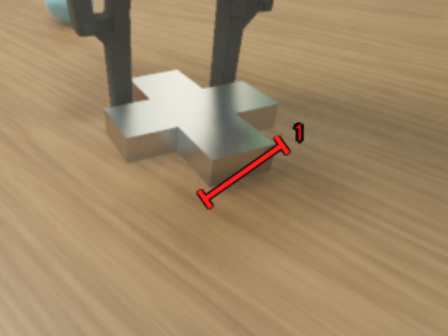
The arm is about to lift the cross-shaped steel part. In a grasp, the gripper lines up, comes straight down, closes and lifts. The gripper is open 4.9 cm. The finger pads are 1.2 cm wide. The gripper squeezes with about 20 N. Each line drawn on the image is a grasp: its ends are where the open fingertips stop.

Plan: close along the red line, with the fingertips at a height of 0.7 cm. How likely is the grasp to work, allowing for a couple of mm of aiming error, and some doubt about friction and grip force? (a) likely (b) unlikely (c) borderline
b
